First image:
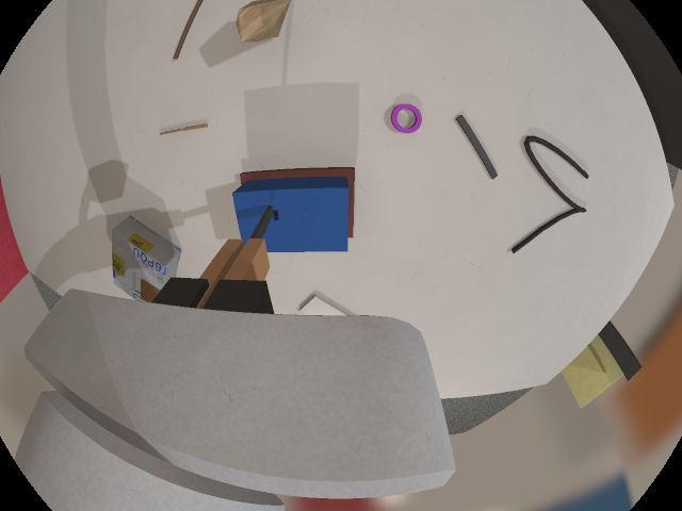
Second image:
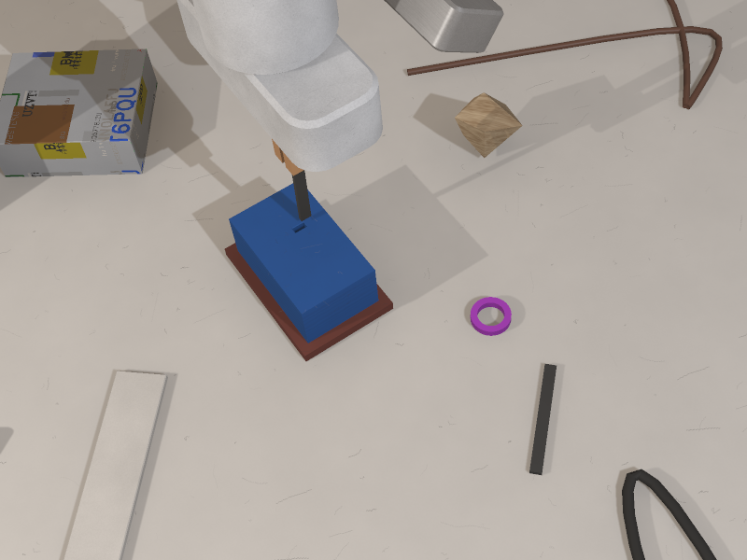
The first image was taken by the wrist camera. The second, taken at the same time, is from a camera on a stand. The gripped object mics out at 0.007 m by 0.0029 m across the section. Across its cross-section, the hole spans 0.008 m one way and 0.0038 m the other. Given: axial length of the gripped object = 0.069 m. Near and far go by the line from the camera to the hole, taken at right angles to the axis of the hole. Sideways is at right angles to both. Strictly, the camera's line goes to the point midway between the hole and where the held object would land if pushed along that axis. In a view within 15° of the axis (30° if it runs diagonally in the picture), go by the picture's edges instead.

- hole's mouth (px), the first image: [275, 215]
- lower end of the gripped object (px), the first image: [270, 210]
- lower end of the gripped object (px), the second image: [305, 217]
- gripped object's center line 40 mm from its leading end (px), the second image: [299, 177]

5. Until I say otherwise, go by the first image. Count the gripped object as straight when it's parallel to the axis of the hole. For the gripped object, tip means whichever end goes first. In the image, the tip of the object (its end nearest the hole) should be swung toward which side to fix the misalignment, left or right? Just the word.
right

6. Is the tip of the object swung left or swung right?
It's swung left.

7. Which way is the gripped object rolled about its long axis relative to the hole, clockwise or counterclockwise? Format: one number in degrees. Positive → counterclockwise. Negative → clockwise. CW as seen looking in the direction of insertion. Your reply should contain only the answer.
0.0
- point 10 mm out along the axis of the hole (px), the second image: [297, 217]
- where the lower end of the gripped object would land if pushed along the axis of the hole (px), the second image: [305, 220]
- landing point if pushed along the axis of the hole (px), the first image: [272, 208]
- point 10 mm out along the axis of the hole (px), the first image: [272, 221]
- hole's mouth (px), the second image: [299, 227]
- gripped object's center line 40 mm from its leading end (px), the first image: [257, 236]

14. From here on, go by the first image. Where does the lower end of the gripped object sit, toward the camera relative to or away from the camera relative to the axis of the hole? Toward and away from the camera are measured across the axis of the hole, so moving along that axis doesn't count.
toward

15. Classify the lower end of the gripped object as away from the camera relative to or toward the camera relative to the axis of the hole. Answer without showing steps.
toward
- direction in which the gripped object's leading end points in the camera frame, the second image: [0.03, 0.51, 0.86]

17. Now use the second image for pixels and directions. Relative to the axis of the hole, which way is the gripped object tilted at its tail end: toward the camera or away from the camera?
toward

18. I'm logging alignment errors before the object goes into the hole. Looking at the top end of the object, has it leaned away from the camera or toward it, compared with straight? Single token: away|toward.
toward
